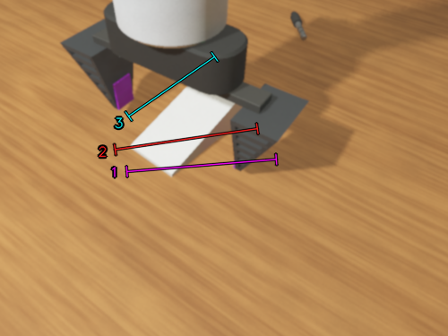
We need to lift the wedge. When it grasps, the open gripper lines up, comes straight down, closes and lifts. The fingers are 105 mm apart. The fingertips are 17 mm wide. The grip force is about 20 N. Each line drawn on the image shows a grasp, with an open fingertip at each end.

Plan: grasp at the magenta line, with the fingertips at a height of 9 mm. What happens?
The fingers miss it, and close on air.
